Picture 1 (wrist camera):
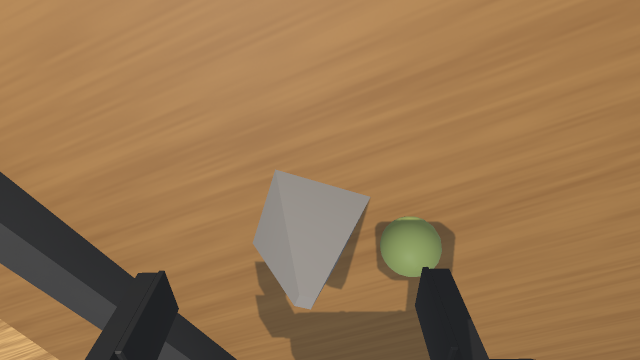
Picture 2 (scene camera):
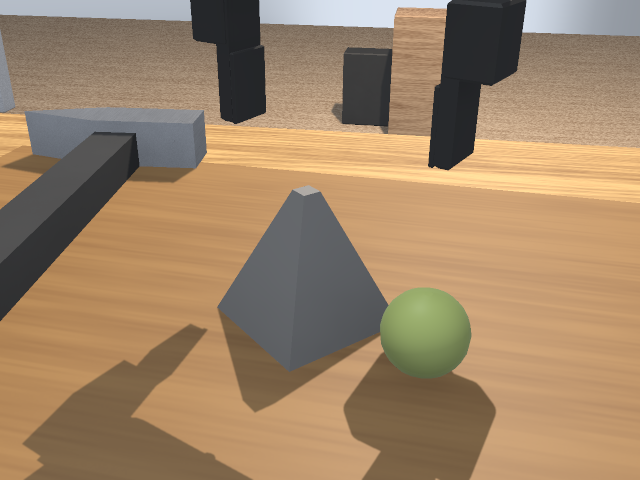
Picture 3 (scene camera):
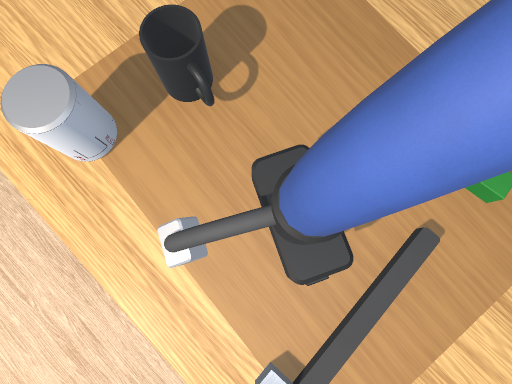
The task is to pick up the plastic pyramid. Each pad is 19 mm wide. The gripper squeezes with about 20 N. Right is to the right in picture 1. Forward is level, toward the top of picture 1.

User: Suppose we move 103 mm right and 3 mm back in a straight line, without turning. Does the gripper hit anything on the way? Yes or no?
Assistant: No
